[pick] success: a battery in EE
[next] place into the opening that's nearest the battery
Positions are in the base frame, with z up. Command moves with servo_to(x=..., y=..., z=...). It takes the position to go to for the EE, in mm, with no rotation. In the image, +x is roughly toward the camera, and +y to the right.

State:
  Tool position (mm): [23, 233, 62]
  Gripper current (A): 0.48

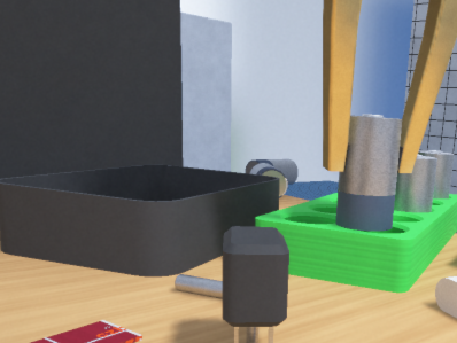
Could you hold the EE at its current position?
servo_to(x=23, y=233, z=62)
